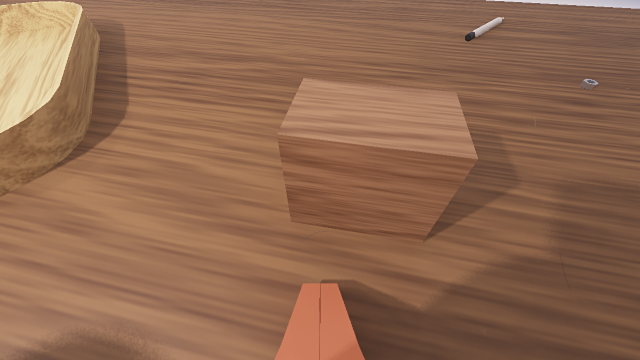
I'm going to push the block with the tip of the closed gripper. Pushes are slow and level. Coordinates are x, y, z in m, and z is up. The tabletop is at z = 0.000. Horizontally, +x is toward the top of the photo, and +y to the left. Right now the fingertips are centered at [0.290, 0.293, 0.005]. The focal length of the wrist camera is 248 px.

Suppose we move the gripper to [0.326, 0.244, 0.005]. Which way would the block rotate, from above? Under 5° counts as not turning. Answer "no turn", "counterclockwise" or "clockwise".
counterclockwise
